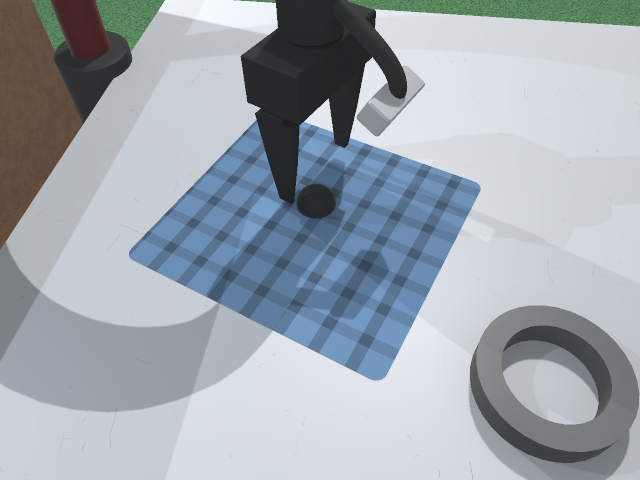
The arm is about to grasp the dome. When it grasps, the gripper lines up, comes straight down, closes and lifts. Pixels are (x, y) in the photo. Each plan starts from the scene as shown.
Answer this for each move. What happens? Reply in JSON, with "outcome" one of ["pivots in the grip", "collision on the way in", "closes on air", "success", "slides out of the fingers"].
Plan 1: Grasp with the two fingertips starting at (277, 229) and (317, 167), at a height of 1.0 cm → {"outcome": "slides out of the fingers"}
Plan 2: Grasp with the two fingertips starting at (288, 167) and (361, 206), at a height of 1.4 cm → {"outcome": "slides out of the fingers"}
